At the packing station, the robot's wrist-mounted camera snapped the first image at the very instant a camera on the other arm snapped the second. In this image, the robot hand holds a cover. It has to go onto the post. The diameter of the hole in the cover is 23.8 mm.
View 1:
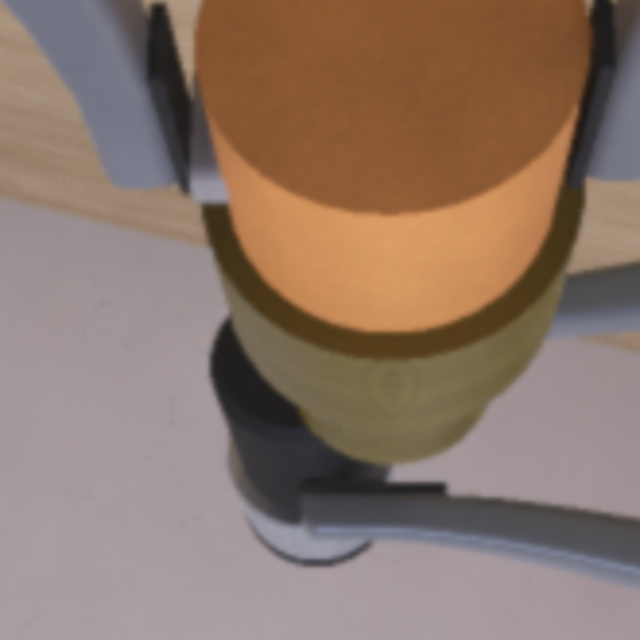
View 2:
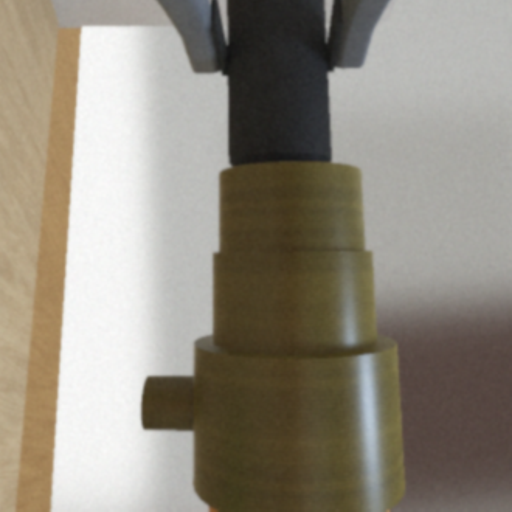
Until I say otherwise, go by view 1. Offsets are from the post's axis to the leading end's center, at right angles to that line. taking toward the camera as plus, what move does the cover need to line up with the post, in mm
-3 mm
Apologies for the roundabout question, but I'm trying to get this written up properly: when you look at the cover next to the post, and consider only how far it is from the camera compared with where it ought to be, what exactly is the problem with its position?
It's too close to the camera
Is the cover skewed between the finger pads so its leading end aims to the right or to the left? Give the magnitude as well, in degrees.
0°
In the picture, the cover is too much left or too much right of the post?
Too much right
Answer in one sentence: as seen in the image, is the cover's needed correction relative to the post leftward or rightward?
Its needed correction is leftward.
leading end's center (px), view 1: [391, 364]
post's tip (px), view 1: [291, 358]
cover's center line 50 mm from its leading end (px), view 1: [390, 209]
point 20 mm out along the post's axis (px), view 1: [281, 307]
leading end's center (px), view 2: [289, 171]
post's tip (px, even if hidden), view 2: [280, 168]
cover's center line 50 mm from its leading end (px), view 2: [296, 437]
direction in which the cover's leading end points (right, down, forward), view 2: [-0.01, -0.98, 0.18]
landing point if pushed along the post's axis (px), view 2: [289, 158]
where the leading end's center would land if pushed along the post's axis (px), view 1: [391, 370]
